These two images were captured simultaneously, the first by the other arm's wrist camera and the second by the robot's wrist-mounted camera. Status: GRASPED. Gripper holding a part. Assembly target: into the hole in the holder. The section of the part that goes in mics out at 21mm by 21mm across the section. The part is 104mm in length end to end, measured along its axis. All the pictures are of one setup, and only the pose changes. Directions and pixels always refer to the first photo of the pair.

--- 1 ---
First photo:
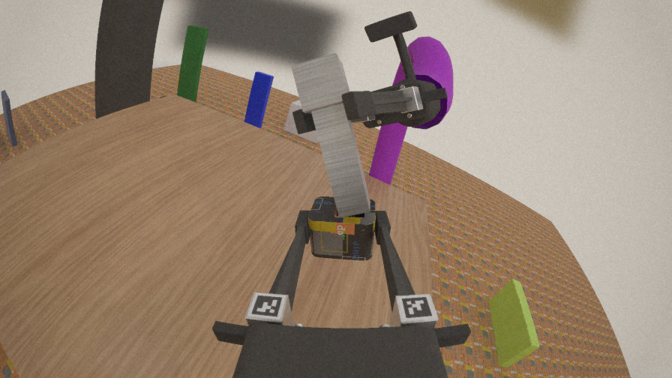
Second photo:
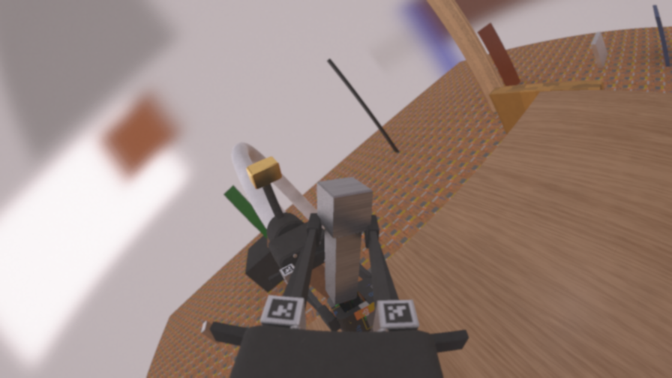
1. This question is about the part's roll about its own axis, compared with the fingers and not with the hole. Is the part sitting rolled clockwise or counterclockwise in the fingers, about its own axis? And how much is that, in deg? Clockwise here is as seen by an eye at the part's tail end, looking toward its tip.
counterclockwise, 27 degrees
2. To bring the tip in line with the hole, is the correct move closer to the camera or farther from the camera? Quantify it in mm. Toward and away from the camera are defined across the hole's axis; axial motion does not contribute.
farther, 9 mm
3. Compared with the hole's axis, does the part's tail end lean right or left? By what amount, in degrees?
left, 14 degrees
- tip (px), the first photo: (355, 209)
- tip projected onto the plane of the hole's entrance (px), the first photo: (355, 215)
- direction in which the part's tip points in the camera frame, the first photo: [0.25, 0.94, 0.22]

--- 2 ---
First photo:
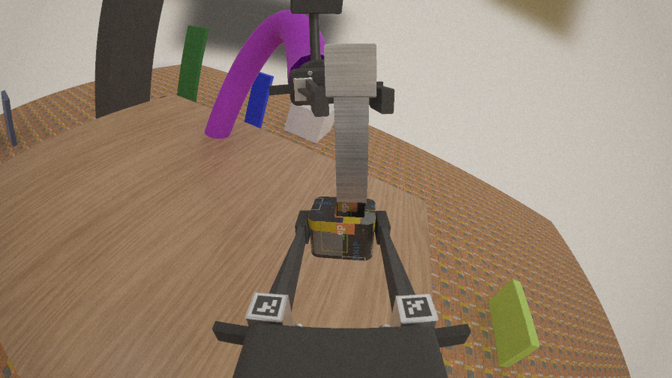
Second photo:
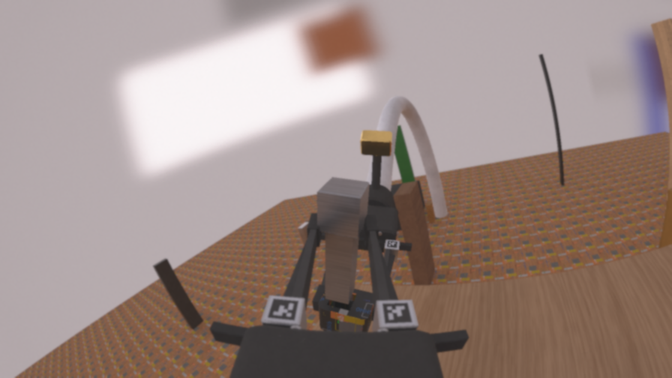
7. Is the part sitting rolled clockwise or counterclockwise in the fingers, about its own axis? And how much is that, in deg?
clockwise, 16 degrees
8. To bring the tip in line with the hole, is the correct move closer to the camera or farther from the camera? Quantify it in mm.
closer, 2 mm
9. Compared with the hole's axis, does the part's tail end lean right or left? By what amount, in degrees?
left, 1 degree
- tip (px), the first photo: (352, 195)
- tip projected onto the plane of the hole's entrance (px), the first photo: (352, 207)
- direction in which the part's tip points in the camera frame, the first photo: [0.03, 0.89, 0.46]

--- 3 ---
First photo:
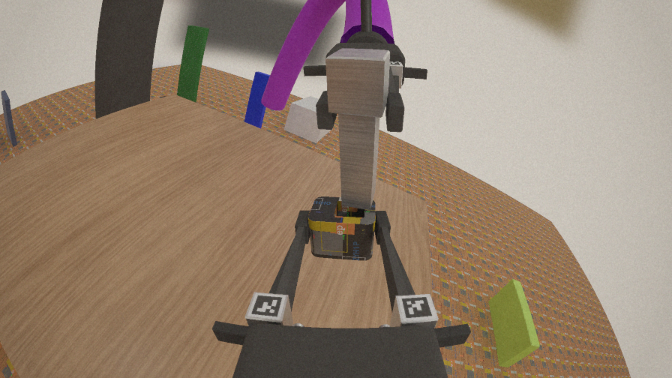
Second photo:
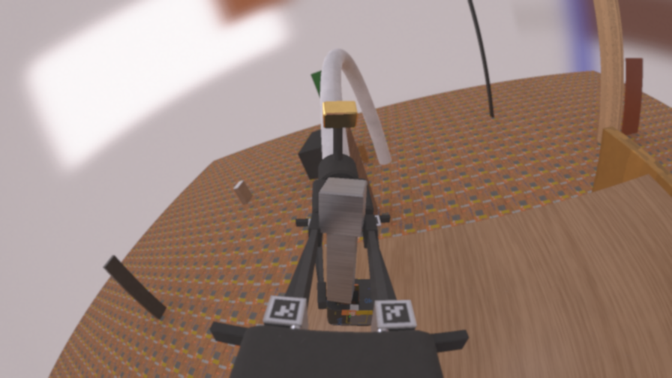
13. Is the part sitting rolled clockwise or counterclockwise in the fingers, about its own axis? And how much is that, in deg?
clockwise, 9 degrees
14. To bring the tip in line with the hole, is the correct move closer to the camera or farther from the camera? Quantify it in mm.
closer, 4 mm
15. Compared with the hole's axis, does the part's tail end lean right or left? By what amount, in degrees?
0 degrees
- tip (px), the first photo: (358, 198)
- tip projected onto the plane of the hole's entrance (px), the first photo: (358, 206)
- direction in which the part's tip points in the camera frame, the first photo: [0.04, 0.76, 0.64]

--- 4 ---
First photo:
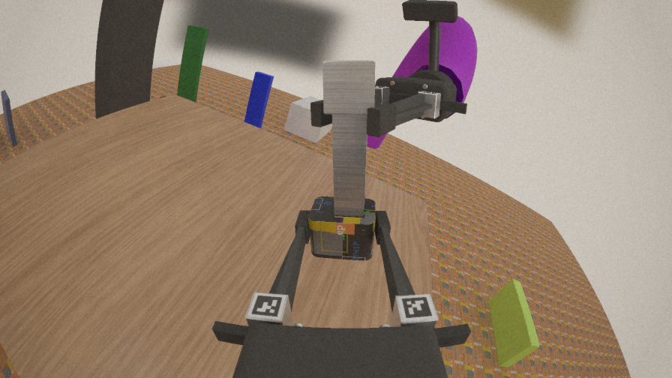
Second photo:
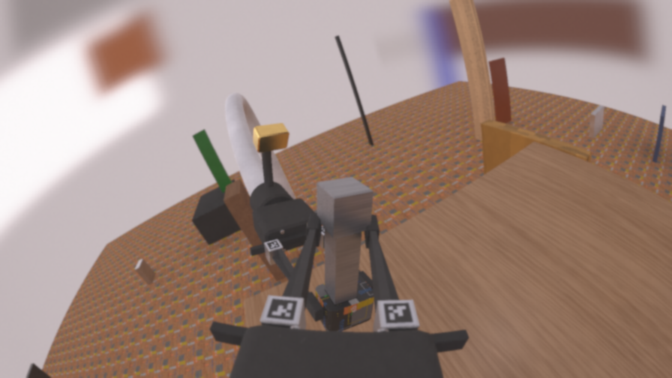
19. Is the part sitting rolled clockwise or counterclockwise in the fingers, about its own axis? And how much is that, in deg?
counterclockwise, 28 degrees
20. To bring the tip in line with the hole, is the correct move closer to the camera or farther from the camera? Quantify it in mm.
0 mm
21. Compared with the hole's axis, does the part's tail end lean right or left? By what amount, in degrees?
0 degrees
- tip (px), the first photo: (350, 208)
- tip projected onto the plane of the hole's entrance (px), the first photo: (350, 208)
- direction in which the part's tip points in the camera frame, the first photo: [0.02, 0.89, 0.46]

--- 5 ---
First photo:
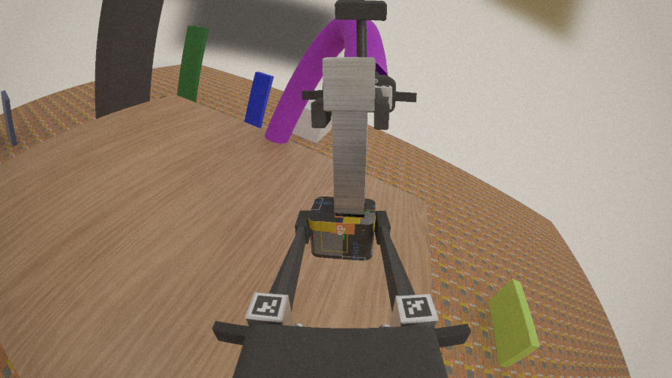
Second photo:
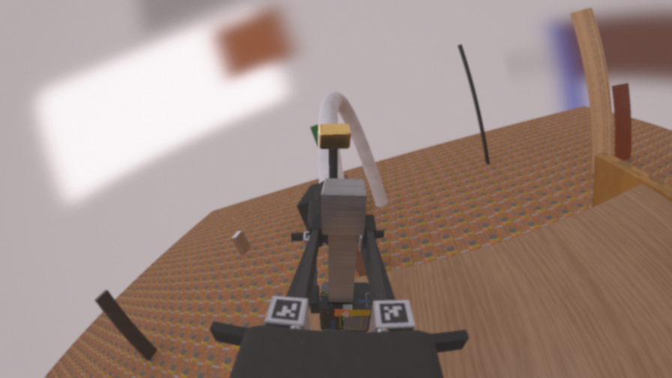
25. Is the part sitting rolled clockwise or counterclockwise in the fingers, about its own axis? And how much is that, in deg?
0 degrees
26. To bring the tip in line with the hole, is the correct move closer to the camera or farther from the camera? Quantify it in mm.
0 mm
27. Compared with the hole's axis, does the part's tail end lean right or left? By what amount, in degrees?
0 degrees
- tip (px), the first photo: (350, 206)
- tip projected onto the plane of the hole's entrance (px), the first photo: (350, 208)
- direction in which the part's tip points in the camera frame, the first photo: [0.02, 0.89, 0.46]
